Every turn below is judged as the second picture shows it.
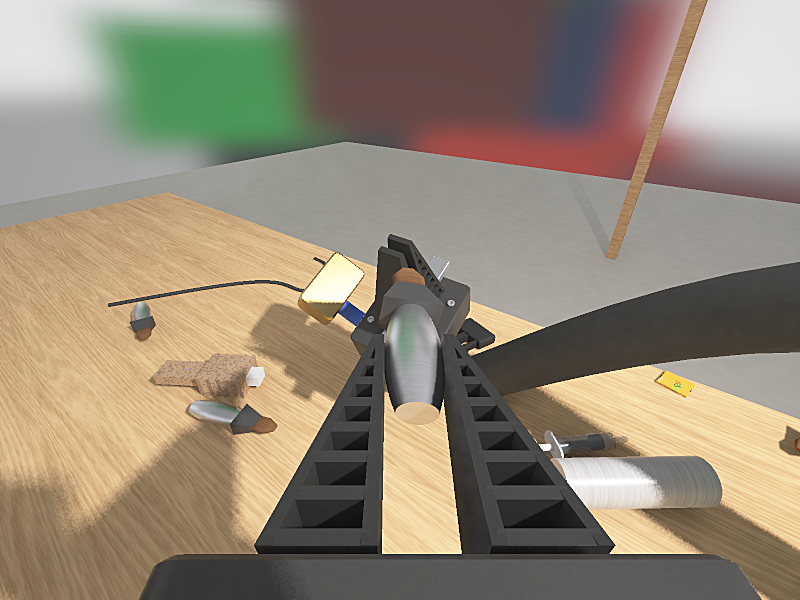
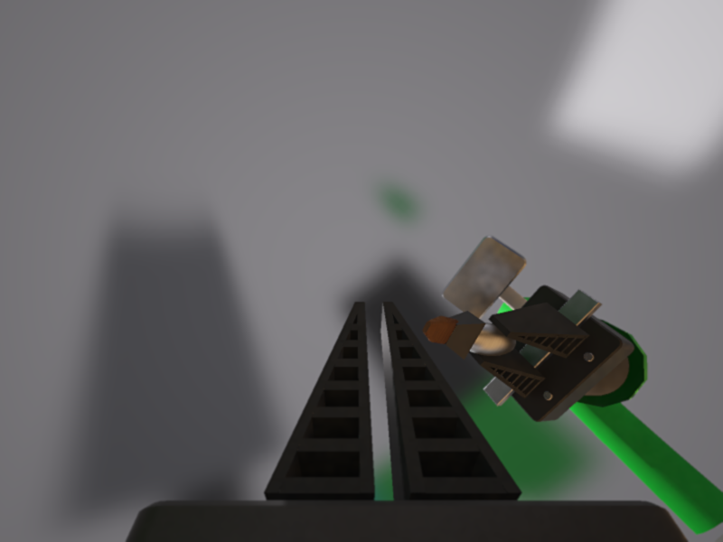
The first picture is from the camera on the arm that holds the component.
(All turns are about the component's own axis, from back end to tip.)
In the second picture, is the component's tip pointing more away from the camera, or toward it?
Toward
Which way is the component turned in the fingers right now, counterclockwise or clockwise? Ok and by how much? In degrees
10 degrees counterclockwise
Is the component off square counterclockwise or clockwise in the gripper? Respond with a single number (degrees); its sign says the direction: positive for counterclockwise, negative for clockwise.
10
